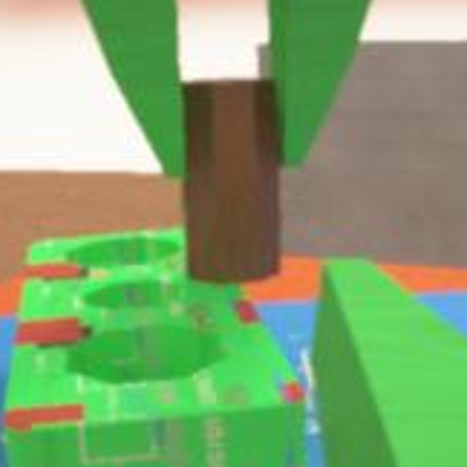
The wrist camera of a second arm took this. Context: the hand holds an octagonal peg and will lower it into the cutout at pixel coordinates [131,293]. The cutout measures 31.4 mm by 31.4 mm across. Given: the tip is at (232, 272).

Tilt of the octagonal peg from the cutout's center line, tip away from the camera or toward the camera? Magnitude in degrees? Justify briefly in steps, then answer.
If it were straight, the octagonal peg would be seen about 74° from end-on
It's seen about 76° from end-on
Its rear end leans 76 - 74 = 2° away from the camera, so its tip points toward the camera
=> toward, 2 degrees
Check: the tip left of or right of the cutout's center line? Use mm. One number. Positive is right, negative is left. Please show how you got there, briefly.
Tip at (232, 272), cutout at (131, 293)
Gap along the axis ≈ 1.7 mm
Pushed straight in, it lands at (232, 277)
Its miss has a component of 101.6 px right
Scale that way ≈ 3.03 px/mm
Offset = 101.6 / 3.03 = 33.5 mm
=> 33.5
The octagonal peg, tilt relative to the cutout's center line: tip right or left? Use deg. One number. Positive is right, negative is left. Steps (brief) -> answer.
Tip at (232, 272)
50 mm back along its center line: (227, 123)
If it were straight, that would be at (223, 123)
The difference has a component of 4.2 px right
At about 3.07 px/mm, that's 4.2 / 3.07 = 1.4 mm
Its rear end leans asin(1.4 / 50) = 2° that way, so its tip points left
=> -2
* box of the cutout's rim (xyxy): [83, 279, 181, 308]
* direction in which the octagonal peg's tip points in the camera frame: [0.05, 0.97, 0.22]
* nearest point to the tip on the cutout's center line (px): (131, 288)
